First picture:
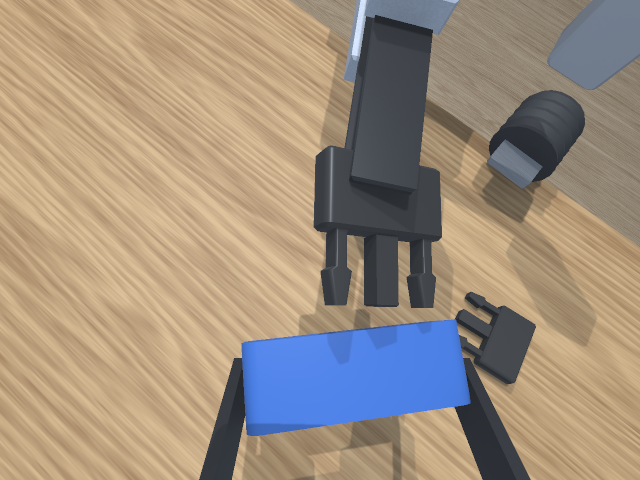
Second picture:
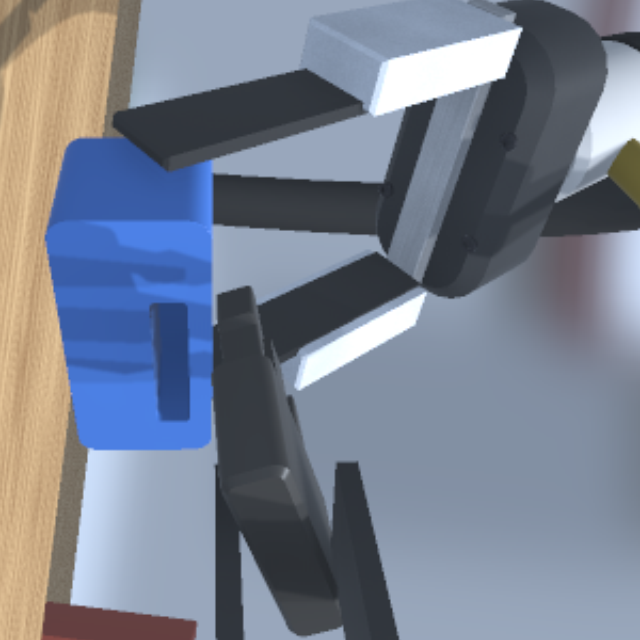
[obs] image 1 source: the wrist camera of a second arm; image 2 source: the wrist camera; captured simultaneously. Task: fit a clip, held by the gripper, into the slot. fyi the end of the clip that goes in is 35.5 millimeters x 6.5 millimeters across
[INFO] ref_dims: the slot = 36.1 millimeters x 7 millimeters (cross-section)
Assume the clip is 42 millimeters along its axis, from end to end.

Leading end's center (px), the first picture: (381, 306)
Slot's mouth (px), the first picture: (335, 332)
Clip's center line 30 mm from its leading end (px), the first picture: (380, 201)
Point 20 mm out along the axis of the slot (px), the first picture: (328, 268)
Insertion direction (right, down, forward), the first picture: [0.11, 0.97, -0.22]
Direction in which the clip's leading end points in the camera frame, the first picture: [-0.02, 0.98, -0.18]
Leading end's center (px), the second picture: (258, 353)
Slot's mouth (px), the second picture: (171, 366)
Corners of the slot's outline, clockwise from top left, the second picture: (148, 302), (187, 302), (190, 421), (156, 421)
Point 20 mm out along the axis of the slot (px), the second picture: (166, 456)
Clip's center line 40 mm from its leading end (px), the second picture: (288, 550)
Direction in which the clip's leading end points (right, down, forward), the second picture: [-0.08, -0.53, 0.84]
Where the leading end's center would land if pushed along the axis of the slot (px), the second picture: (256, 329)
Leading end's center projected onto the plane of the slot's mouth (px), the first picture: (384, 328)
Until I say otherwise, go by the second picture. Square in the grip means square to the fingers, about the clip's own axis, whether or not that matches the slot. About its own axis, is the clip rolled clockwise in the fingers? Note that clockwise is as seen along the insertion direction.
No
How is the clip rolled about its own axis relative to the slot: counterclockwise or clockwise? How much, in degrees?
Counterclockwise, 18°
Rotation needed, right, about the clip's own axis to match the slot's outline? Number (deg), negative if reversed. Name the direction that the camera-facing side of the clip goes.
+18
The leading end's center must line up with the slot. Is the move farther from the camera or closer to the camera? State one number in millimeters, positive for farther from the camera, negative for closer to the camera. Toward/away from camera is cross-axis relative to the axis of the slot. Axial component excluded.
+11
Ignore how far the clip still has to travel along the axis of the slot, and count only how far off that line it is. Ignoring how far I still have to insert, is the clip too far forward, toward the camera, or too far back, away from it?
It's too far forward.
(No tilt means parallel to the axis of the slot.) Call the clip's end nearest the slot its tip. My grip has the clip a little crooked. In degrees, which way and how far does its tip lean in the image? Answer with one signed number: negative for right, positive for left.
3°
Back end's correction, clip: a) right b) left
b
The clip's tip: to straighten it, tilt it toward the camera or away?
Toward, by 7°.
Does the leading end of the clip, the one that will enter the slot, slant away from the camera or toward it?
away
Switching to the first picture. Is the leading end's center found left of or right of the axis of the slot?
Right
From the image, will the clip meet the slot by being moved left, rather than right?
Yes
